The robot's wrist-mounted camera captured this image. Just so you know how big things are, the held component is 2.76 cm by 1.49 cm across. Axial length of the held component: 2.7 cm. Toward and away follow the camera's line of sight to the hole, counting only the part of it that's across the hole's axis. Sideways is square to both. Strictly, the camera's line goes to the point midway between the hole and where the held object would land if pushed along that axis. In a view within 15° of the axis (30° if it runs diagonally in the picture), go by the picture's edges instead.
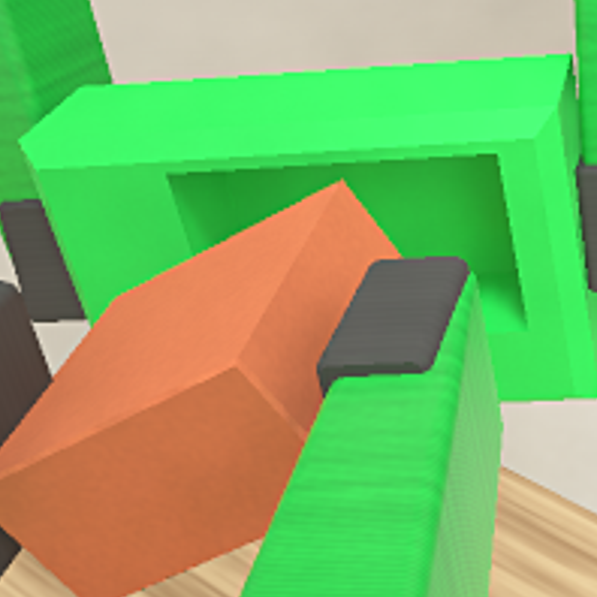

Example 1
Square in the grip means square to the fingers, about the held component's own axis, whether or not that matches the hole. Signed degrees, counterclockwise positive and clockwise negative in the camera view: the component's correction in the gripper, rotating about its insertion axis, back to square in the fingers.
-24°
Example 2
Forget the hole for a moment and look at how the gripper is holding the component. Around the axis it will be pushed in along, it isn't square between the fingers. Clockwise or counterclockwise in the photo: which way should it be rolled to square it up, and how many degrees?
clockwise, 24 degrees
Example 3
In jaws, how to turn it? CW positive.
+24°
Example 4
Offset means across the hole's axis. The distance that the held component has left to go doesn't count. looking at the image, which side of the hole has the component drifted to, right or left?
left
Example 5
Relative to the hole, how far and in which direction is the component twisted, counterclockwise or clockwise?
It's twisted 24° counterclockwise.
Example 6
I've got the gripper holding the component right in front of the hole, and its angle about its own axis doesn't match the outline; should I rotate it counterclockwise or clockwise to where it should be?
Rotate it 24° clockwise.
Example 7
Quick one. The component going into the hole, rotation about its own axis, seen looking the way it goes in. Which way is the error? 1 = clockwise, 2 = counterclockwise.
2
